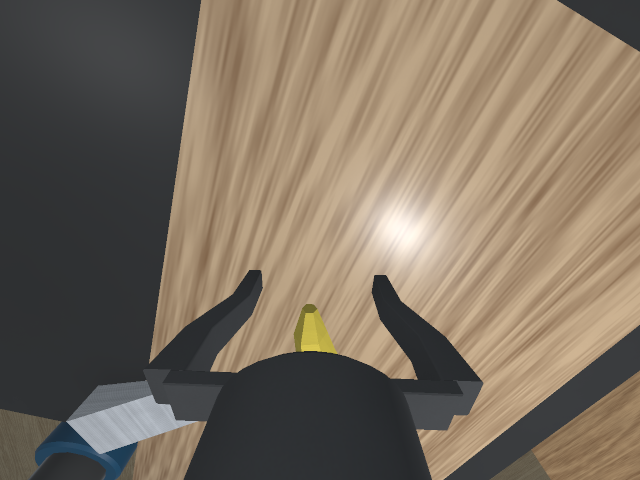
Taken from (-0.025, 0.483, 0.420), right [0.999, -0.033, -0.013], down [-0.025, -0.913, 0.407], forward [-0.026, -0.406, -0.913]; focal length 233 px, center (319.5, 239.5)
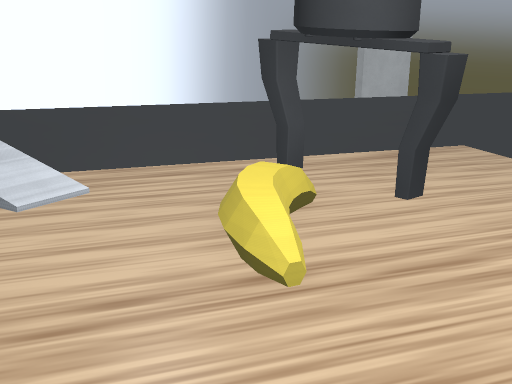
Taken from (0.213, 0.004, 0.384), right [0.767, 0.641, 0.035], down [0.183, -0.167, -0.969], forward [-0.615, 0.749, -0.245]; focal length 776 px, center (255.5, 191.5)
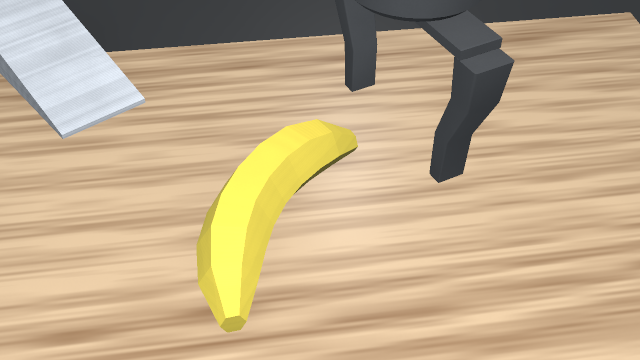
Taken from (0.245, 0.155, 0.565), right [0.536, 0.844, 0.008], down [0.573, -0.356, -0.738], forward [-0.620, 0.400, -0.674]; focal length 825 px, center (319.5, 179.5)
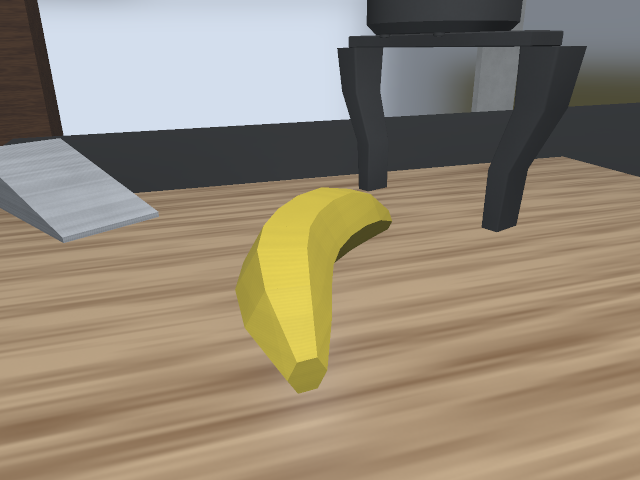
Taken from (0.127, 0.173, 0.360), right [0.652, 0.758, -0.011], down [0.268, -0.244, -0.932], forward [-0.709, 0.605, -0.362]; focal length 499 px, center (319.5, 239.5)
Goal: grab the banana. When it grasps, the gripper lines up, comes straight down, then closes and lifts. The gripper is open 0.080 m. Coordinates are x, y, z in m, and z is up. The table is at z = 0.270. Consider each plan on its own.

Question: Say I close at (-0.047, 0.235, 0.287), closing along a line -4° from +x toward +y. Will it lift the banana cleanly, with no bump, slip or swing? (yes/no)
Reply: no

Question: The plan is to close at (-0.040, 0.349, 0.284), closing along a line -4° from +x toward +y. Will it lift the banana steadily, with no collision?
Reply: No

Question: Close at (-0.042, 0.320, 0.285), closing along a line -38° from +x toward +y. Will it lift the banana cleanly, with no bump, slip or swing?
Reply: No.

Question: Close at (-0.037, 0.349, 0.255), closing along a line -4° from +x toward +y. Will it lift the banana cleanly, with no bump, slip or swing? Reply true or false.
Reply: false

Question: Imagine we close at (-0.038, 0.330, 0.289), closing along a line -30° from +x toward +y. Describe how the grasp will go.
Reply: It slips out of the fingers as they lift.

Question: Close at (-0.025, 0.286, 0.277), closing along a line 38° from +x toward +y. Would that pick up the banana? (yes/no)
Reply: yes

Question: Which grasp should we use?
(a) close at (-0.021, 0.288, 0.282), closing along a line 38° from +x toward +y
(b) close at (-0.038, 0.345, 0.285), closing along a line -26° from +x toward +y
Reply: (a)

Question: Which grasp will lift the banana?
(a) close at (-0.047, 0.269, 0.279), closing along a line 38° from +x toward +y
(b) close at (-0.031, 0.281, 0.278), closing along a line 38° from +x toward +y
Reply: (b)

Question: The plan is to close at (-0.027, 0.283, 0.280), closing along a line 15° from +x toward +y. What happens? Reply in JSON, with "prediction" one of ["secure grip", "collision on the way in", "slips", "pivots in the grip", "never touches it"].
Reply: {"prediction": "secure grip"}
